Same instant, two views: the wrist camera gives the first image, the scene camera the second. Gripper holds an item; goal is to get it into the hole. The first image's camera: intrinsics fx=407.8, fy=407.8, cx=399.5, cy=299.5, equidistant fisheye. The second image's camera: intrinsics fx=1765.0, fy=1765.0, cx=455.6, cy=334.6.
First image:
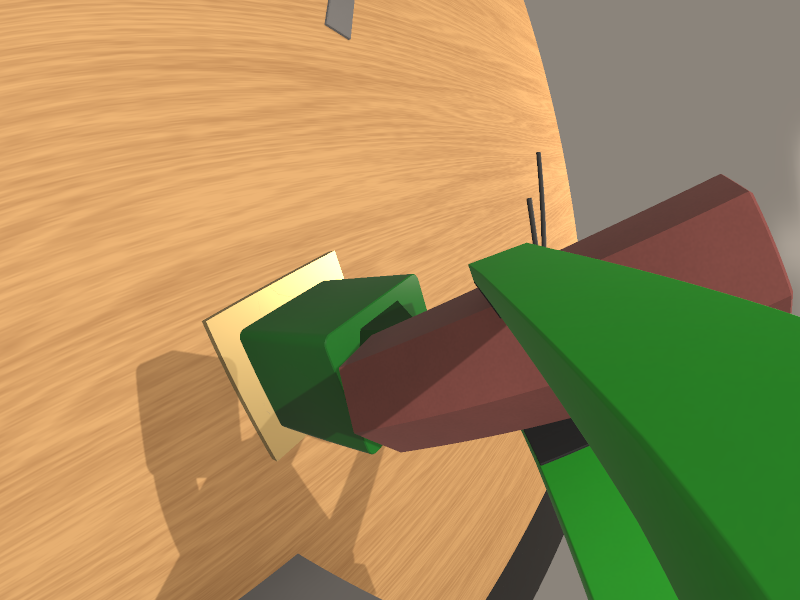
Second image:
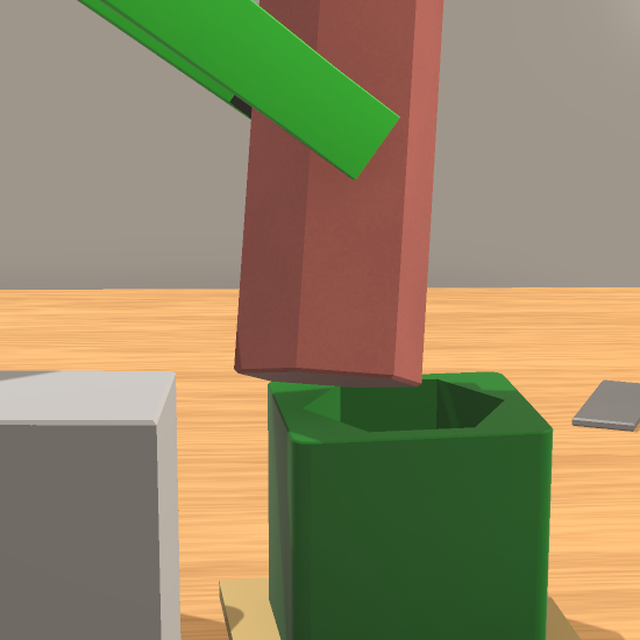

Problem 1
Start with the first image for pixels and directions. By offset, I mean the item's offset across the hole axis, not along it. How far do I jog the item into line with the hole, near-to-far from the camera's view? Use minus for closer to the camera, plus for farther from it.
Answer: +12.6 mm
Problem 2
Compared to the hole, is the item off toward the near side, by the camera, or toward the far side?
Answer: Toward the near side, 12.6 mm.
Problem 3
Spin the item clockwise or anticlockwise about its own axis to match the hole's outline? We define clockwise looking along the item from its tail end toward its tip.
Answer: Clockwise
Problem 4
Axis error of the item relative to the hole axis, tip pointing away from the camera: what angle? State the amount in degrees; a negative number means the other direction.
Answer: +7
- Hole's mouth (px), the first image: [395, 360]
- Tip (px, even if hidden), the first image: [384, 393]
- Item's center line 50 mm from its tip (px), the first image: [512, 353]
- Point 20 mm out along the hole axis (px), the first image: [440, 364]
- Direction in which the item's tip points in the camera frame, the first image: [-0.72, 0.35, 0.60]
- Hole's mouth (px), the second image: [404, 404]
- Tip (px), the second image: [328, 380]
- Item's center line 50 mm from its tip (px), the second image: [342, 156]
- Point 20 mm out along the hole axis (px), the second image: [406, 317]
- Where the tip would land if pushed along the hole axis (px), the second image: [328, 409]
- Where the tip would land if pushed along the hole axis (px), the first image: [369, 391]
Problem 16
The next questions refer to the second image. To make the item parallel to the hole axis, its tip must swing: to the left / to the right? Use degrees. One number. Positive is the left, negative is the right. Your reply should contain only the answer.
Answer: -3
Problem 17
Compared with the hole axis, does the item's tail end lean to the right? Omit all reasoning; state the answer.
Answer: Yes
